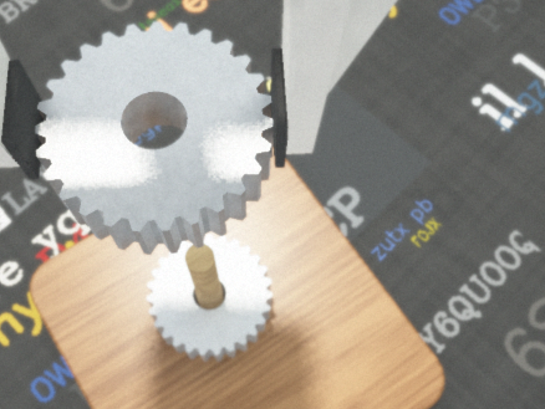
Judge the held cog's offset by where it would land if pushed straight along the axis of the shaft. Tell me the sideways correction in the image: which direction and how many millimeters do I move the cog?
Right, 1.4 mm
